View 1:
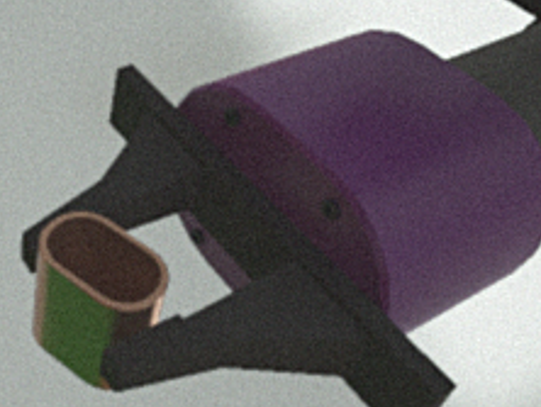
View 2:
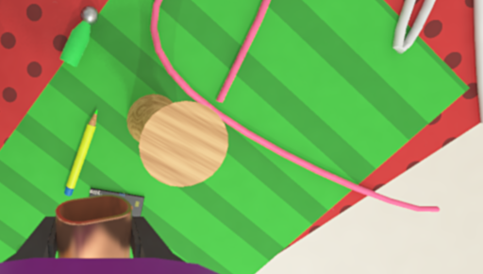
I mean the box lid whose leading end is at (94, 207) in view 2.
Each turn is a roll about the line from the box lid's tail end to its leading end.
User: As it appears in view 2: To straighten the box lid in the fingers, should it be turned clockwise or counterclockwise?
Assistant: clockwise
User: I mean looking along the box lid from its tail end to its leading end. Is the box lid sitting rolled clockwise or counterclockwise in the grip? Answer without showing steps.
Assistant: clockwise
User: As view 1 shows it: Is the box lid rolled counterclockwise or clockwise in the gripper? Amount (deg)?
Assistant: 19 degrees counterclockwise
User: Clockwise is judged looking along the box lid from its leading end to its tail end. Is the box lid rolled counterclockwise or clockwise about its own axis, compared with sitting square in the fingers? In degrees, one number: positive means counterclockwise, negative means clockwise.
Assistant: 19
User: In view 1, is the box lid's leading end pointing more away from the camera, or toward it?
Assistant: toward
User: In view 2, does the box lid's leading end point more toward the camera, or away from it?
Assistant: toward
